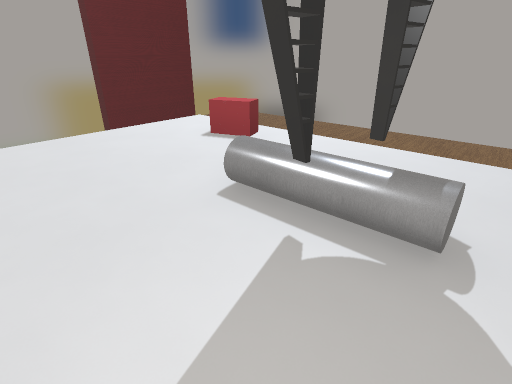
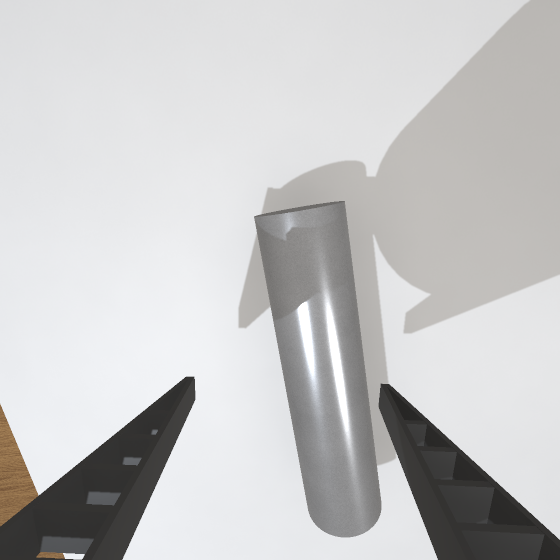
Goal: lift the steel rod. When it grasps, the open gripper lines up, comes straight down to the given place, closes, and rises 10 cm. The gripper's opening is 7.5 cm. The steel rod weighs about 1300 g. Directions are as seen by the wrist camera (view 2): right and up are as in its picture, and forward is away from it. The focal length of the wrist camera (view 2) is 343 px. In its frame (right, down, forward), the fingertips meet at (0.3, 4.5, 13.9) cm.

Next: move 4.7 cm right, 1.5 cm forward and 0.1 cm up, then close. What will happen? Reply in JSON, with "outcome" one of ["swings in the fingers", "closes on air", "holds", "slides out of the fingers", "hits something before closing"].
{"outcome": "hits something before closing"}

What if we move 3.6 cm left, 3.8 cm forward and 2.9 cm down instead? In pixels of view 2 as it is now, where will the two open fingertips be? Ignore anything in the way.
(144, 420) and (288, 426)

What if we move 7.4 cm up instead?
(195, 207) and (379, 211)

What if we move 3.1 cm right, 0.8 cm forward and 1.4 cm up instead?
(271, 350) and (446, 356)

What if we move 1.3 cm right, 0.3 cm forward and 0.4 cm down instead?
(228, 396) and (410, 403)

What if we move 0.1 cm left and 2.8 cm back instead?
(171, 414) and (401, 424)
